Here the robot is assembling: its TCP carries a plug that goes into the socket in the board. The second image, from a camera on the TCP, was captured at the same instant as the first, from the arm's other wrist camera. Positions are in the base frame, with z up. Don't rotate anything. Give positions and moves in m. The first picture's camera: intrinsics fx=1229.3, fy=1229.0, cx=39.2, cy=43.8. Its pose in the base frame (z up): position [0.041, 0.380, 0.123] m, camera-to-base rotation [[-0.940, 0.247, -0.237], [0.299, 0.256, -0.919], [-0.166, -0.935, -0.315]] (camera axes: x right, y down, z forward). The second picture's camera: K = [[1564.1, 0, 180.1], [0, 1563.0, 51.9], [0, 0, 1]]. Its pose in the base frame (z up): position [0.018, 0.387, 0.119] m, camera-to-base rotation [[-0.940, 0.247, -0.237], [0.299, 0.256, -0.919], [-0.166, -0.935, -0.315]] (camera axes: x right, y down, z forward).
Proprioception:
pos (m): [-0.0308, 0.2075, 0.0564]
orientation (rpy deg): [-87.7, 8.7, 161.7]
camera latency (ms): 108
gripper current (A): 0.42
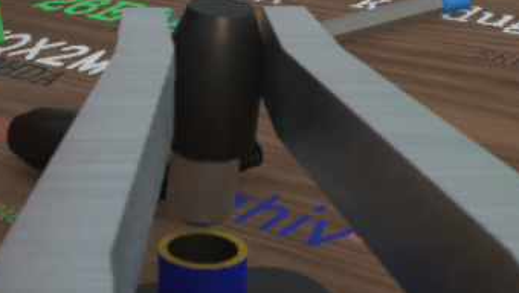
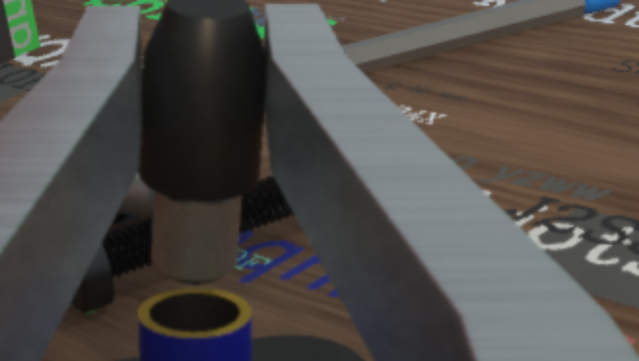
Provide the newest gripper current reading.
0.42 A
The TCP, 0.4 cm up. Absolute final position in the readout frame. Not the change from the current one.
[-0.0308, 0.2075, 0.0604]
